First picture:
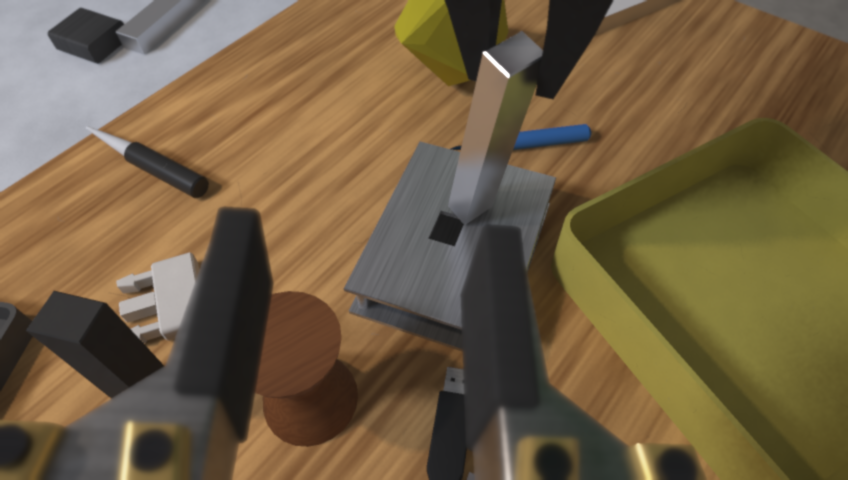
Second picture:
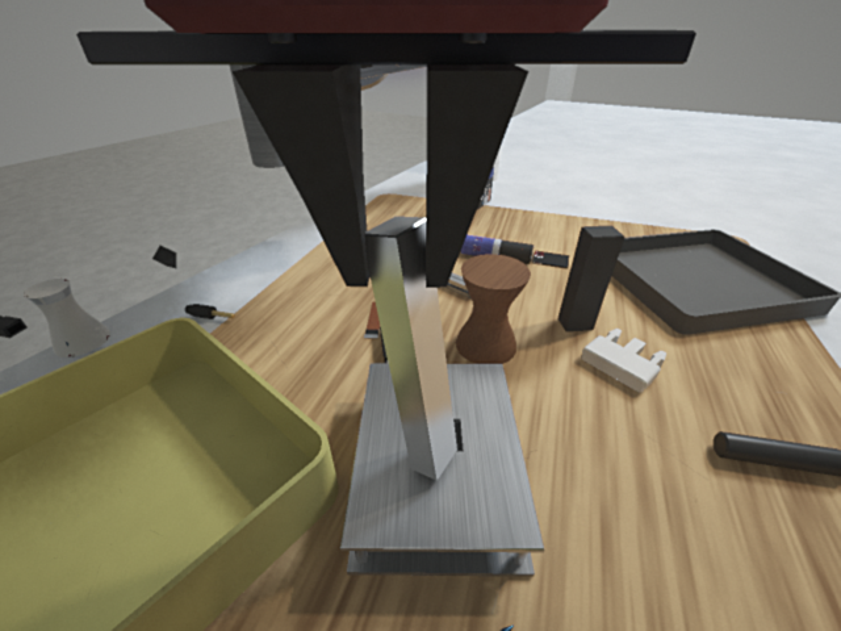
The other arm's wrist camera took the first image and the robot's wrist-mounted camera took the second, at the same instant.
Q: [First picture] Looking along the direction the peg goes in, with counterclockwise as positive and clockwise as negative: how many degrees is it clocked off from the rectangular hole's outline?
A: -32°
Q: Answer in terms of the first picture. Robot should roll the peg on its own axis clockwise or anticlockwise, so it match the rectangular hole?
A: anticlockwise
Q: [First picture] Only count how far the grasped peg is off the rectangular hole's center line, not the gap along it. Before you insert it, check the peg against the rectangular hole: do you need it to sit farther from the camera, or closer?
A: Closer
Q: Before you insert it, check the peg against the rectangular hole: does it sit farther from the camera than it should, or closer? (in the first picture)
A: Farther
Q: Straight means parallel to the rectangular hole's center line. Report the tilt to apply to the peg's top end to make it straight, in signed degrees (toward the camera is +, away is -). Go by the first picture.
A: -9°
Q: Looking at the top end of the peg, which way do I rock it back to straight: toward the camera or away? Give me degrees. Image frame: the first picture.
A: Away from the camera, 9°
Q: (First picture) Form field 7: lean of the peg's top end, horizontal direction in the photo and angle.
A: Right, 5°
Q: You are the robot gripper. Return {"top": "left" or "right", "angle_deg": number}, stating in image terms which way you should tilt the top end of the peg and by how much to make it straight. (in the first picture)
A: {"top": "left", "angle_deg": 5}
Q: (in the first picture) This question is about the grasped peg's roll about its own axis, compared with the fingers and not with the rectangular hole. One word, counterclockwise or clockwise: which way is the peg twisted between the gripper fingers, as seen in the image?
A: clockwise
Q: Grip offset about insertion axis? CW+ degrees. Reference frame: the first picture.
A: +32°
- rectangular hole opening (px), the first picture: (447, 228)
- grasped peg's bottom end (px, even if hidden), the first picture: (469, 206)
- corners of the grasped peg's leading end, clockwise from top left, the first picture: (449, 206), (475, 190), (490, 207), (464, 224)
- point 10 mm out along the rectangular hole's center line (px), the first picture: (448, 215)
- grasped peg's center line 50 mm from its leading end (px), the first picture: (487, 148)
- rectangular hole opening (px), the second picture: (447, 434)
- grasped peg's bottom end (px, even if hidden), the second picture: (434, 460)
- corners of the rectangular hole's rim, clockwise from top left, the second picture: (433, 418), (460, 418), (463, 451), (433, 451)
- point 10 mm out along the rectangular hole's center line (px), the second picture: (448, 420)
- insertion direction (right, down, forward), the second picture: [0.00, 0.80, 0.60]
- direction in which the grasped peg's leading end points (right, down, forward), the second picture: [0.13, 0.86, 0.49]
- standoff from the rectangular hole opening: 1.7 mm
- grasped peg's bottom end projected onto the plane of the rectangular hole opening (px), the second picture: (434, 462)
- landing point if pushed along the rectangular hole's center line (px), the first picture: (469, 209)
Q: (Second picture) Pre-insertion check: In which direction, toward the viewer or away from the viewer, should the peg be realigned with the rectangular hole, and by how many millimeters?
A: Away from the viewer, 15.1 mm
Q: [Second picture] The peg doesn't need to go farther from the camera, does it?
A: Yes, it does.
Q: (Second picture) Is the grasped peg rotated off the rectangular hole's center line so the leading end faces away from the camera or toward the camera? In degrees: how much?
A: toward, 6 degrees
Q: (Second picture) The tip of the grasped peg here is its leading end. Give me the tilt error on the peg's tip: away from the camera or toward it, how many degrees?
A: Toward the camera, 6°
